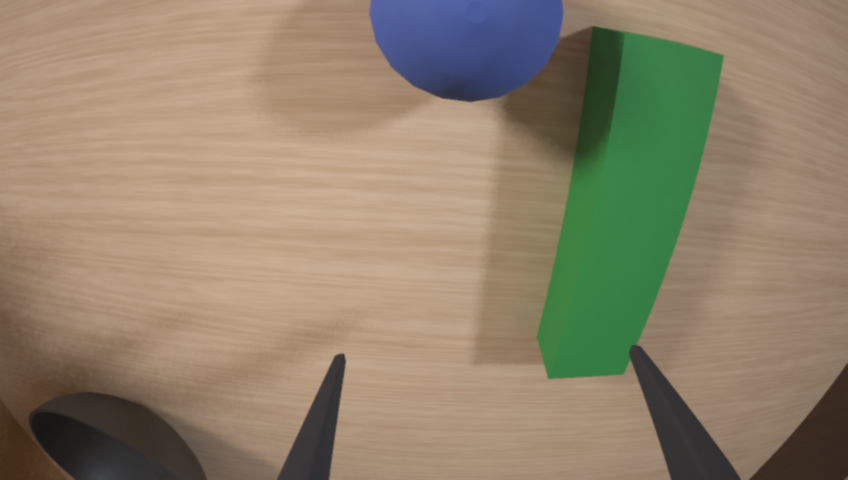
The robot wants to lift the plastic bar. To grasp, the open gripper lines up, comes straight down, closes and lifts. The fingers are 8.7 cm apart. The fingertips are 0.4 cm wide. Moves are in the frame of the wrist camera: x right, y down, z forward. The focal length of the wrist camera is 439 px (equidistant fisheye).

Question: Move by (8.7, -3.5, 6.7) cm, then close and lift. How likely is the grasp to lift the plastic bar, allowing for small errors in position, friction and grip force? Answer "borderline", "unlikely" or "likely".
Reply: borderline

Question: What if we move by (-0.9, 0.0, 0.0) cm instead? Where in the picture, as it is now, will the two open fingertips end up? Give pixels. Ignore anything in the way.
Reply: (317, 356) and (605, 351)

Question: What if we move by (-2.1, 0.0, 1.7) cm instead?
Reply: (292, 342) and (551, 341)

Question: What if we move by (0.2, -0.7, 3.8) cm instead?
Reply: (368, 313) and (592, 308)
